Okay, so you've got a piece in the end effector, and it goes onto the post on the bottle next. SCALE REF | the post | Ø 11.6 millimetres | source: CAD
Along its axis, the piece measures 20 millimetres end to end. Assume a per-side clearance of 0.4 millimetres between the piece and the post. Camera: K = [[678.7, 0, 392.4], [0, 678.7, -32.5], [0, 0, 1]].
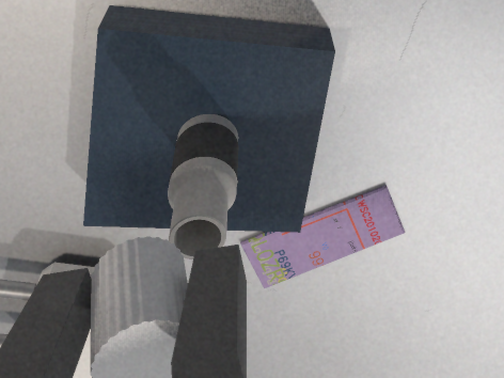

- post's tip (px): [197, 238]
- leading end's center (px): [138, 272]
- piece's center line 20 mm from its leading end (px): [145, 359]
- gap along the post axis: 9 mm
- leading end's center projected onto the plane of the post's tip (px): [145, 239]
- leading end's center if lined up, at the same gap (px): [194, 270]
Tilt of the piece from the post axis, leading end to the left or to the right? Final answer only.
left
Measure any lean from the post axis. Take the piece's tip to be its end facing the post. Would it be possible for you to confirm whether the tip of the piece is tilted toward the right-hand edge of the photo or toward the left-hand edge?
It is tilted toward the left-hand edge.
